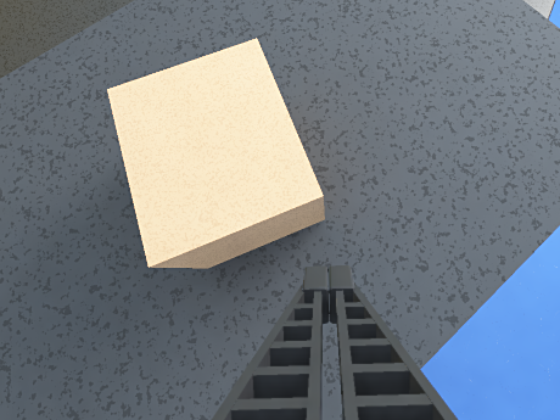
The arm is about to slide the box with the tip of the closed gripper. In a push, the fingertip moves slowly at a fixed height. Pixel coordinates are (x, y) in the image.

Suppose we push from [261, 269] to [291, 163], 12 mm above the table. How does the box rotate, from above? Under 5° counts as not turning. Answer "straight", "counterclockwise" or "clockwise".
counterclockwise
